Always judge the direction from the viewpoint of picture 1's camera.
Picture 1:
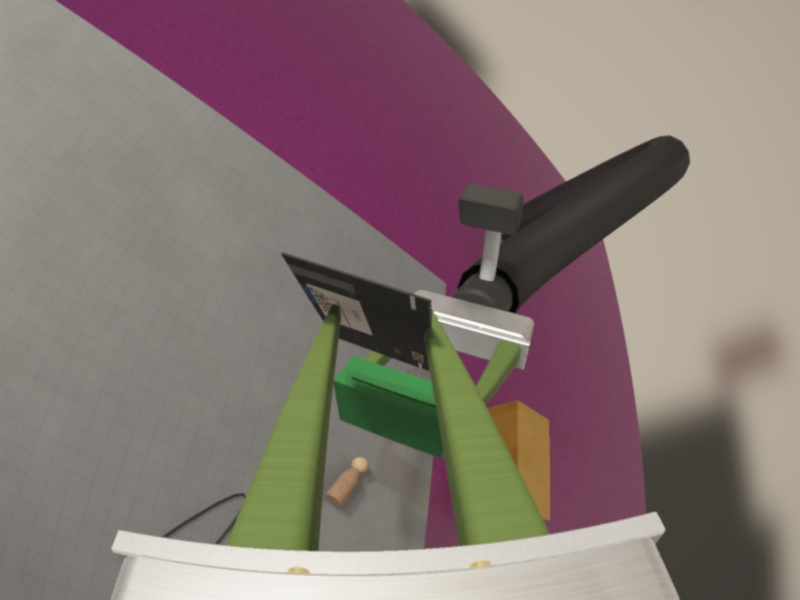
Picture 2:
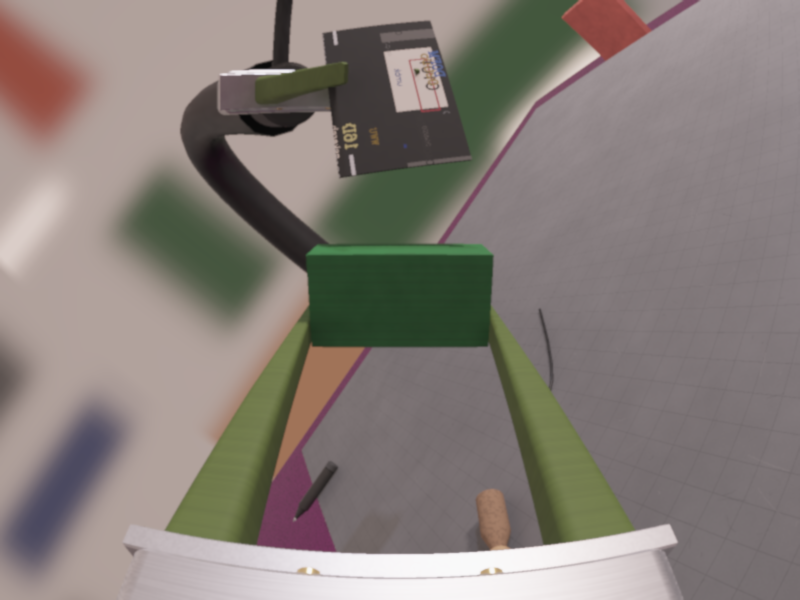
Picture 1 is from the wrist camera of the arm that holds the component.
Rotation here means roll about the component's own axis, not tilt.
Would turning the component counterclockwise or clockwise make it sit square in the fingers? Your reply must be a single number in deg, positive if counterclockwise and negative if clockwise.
24
